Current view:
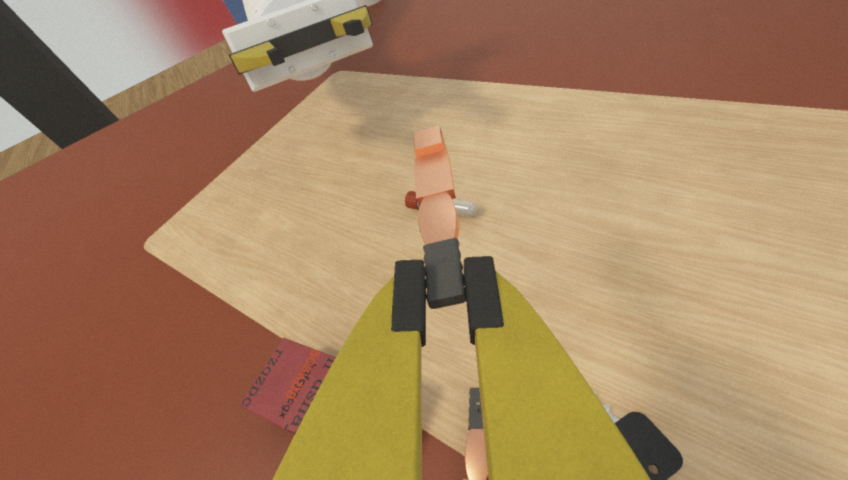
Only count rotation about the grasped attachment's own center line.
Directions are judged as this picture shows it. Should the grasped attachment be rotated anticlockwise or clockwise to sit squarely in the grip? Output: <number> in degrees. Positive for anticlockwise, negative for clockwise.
-12
